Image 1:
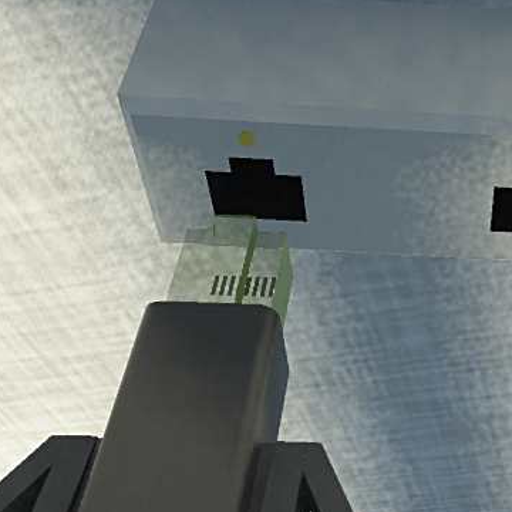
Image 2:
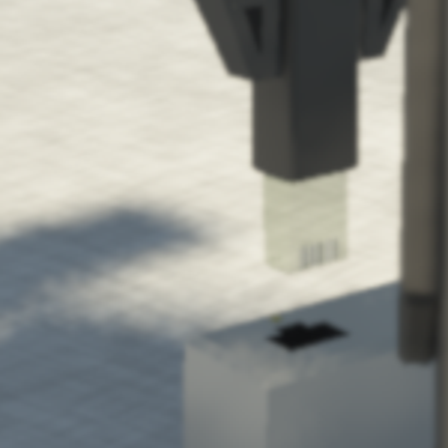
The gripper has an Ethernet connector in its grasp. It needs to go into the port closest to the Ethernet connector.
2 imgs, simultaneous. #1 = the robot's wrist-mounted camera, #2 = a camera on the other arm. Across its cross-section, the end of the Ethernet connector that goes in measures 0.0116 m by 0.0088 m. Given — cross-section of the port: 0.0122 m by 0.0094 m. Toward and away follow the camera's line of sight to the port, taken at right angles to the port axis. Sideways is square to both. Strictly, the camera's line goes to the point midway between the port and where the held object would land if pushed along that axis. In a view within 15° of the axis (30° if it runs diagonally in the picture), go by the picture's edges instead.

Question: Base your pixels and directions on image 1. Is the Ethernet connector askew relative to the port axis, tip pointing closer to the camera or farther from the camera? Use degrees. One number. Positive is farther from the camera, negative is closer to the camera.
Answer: 3

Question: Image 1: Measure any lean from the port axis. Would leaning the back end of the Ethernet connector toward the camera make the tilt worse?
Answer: Yes

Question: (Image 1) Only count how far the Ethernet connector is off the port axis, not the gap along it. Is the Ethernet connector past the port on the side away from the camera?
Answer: No

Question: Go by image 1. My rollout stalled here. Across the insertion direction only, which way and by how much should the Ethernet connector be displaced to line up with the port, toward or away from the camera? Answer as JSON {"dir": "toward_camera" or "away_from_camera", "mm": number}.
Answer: {"dir": "away_from_camera", "mm": 1.0}

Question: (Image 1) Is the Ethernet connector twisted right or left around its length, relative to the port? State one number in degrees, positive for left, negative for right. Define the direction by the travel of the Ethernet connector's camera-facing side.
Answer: 1

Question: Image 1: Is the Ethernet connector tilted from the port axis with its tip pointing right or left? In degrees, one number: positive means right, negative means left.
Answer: 1
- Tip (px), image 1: x=242, y=252
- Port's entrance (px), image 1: x=257, y=196
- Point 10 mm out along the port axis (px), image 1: x=245, y=249
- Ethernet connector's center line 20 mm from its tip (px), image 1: x=212, y=371
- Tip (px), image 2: x=306, y=262
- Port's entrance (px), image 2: x=308, y=336
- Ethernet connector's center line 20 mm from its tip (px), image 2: x=305, y=138
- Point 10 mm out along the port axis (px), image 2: x=309, y=275
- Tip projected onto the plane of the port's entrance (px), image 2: x=304, y=334
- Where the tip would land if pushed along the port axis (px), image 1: x=256, y=190
